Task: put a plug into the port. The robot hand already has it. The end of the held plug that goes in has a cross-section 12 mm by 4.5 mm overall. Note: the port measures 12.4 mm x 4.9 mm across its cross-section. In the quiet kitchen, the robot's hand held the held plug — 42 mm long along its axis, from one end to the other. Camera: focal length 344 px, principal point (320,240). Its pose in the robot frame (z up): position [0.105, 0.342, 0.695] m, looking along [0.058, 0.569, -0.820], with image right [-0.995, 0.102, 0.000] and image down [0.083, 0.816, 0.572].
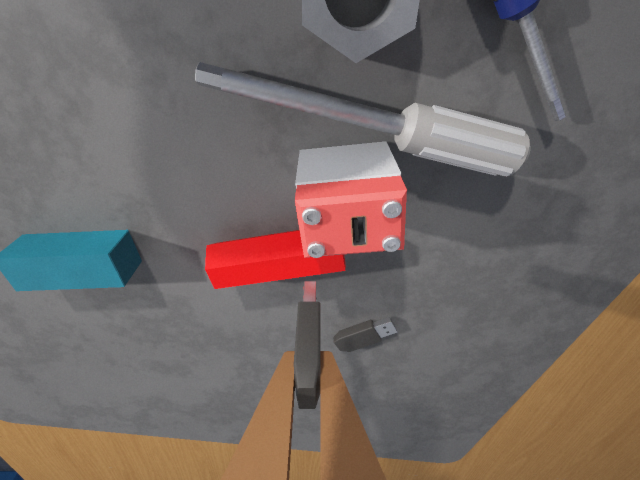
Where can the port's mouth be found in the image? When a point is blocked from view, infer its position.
(359,231)
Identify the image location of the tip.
(310,293)
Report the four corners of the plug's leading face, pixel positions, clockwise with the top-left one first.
(303,281), (316,281), (316,304), (304,304)
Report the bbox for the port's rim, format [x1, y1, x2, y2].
[351, 216, 366, 245]
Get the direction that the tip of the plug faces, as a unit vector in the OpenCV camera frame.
[0.00, -0.57, 0.82]
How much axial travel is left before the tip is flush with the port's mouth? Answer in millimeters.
11.1 mm
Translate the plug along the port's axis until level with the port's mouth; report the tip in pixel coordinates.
(311,273)
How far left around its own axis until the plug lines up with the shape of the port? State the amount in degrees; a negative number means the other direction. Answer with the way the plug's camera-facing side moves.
6
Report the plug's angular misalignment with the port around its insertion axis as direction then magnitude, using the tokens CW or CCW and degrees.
CW 6
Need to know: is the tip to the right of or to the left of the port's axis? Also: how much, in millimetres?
19.4 mm left
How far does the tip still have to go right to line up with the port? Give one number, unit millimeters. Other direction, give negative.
19.4
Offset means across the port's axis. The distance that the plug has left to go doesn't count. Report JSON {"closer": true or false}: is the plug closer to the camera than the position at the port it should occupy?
{"closer": false}
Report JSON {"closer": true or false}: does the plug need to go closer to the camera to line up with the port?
{"closer": true}
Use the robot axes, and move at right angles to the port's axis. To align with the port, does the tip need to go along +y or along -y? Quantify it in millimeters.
18.6 mm -y
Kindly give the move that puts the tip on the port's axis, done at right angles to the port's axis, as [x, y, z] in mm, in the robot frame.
[-20.1, -18.6, 0.0]
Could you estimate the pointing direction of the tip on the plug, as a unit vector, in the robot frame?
[0.00, 0.00, -1.00]
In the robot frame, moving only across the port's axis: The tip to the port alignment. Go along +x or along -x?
-x
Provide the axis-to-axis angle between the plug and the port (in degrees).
0
